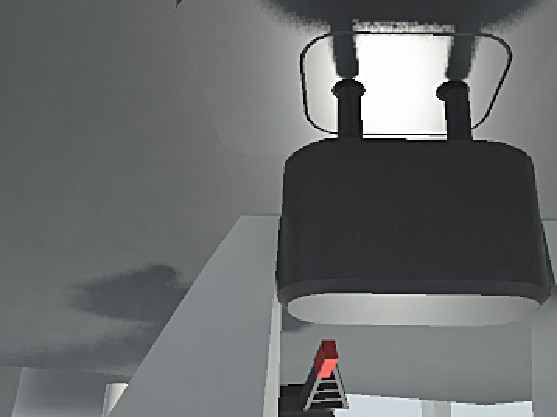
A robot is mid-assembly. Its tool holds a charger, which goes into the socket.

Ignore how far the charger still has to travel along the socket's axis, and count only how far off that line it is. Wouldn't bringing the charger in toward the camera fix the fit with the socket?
No
